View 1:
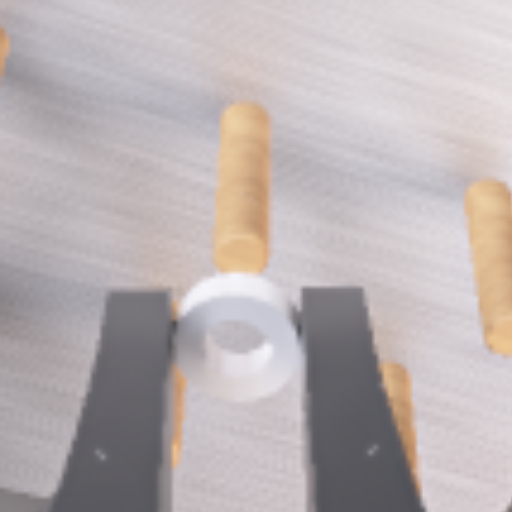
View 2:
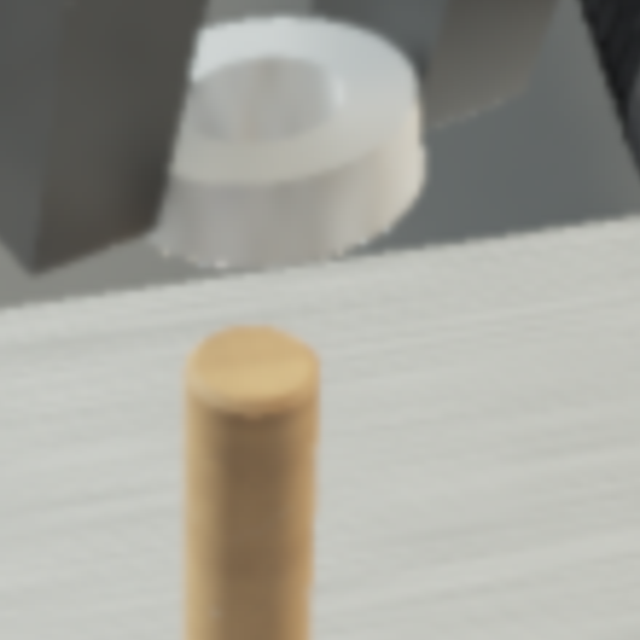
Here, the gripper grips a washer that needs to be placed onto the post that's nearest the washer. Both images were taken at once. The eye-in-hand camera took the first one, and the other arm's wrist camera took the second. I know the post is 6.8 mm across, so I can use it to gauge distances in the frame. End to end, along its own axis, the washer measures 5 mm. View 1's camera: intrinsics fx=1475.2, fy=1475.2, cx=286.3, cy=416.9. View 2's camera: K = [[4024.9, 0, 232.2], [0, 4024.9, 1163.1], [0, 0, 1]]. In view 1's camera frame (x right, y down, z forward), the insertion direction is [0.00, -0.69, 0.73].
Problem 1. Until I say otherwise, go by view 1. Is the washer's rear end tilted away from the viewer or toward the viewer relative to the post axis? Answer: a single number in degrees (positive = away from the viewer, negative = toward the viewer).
-7

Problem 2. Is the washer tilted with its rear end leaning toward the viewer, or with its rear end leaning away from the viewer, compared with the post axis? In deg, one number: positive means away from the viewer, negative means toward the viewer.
-7

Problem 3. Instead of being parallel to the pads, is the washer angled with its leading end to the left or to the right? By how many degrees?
Unclear from this view: somewhere between 10° left and 18° right. A closer look or another angle would help.

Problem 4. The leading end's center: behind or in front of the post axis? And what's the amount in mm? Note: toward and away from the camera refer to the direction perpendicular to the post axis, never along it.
behind, 1 mm

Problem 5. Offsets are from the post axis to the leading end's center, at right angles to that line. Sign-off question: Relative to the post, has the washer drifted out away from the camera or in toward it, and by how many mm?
Out away from the camera, 1 mm

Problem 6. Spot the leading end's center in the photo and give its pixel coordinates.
(238, 326)

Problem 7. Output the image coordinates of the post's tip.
(240, 259)

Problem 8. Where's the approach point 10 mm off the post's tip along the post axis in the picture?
(238, 312)

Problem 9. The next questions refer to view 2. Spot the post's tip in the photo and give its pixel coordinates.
(253, 361)

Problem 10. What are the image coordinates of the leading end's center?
(271, 186)

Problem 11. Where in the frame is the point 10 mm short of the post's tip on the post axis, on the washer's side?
(257, 194)

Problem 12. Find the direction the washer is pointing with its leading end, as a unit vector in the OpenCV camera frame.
[0.09, 0.69, 0.71]

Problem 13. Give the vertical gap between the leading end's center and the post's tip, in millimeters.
11 mm

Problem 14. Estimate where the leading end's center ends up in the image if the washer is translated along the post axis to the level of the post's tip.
(266, 373)

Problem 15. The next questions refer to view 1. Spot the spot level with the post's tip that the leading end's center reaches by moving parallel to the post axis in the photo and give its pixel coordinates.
(241, 266)
